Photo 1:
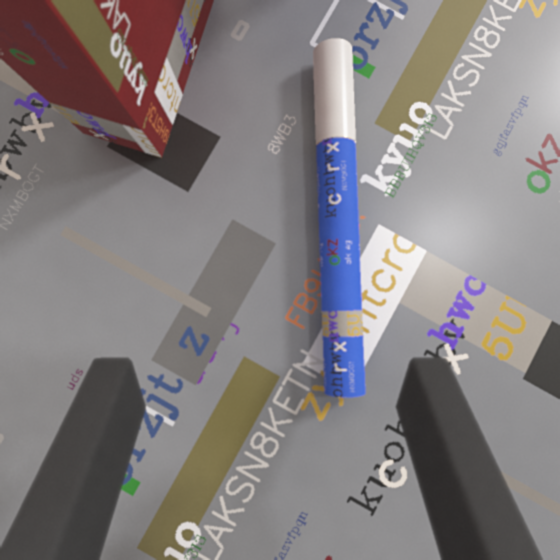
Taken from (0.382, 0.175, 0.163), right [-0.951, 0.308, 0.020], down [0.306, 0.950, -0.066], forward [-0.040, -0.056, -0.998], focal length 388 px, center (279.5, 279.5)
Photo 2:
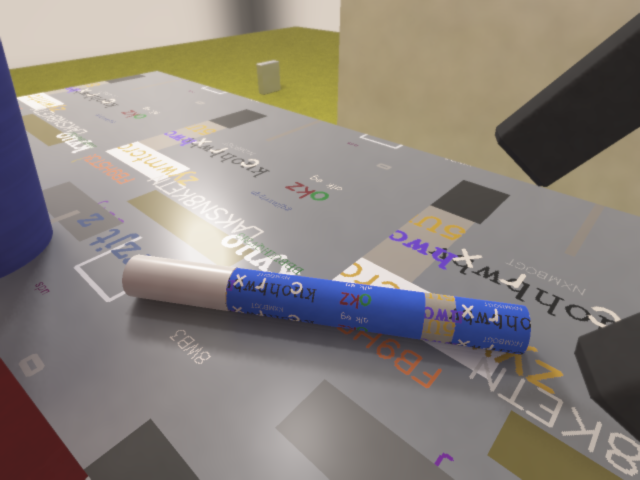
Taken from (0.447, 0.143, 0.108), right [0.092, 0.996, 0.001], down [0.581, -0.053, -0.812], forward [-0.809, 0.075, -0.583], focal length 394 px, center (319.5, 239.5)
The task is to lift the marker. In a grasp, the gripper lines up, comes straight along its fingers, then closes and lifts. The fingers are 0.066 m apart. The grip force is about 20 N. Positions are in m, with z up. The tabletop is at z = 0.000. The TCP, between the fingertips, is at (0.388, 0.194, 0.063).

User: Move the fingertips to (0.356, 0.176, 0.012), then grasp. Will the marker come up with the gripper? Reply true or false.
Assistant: true
